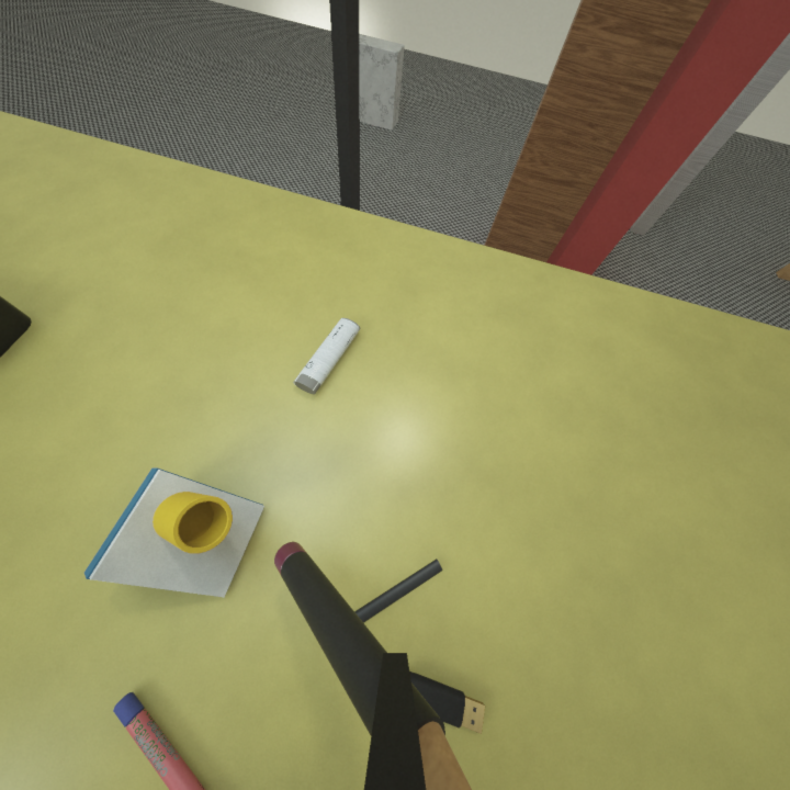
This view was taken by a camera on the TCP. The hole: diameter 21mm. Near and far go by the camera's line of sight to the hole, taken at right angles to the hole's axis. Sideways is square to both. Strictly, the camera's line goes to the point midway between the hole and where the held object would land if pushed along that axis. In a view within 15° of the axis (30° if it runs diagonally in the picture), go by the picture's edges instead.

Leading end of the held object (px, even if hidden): x=288, y=555
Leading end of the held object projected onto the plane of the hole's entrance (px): x=270, y=548
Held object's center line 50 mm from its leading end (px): x=326, y=612
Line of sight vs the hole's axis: 19°
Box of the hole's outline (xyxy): [179, 501, 227, 547]
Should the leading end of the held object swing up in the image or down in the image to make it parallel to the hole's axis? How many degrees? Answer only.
Down, 15°
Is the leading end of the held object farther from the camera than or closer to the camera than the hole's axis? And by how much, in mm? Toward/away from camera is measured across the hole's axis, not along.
Farther, 39 mm
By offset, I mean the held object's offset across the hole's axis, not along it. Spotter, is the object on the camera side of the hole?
No
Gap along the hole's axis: 20 mm
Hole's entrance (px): x=204, y=524
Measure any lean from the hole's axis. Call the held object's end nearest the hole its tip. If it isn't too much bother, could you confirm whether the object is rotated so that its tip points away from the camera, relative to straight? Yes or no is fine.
Yes
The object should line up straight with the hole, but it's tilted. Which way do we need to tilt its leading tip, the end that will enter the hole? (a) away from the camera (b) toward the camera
b
